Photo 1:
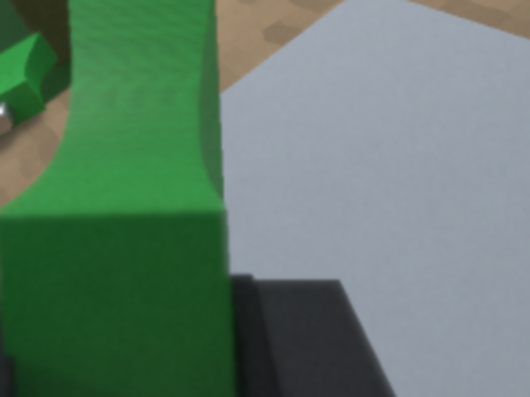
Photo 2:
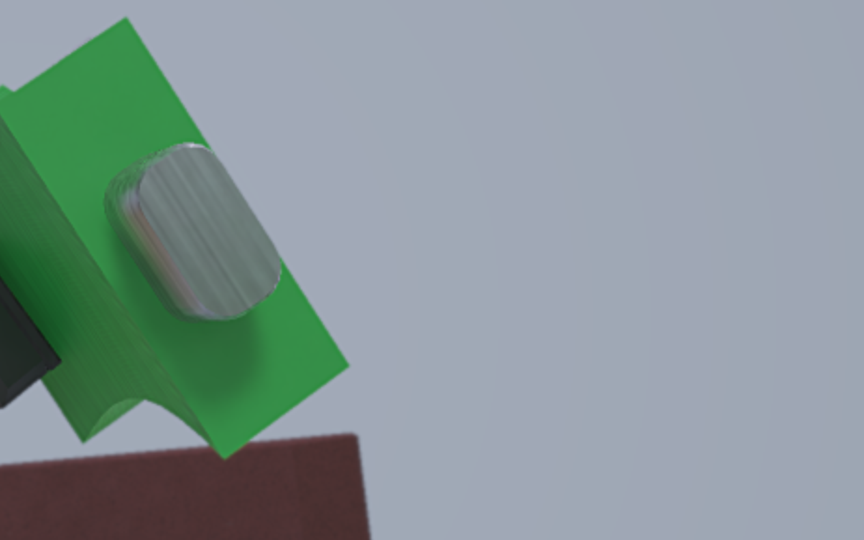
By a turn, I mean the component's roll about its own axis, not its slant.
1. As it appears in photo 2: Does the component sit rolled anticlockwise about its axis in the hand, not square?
no

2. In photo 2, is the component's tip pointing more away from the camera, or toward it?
toward

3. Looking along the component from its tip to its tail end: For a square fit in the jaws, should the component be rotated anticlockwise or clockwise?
anticlockwise

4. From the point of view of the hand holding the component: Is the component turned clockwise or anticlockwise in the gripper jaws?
anticlockwise
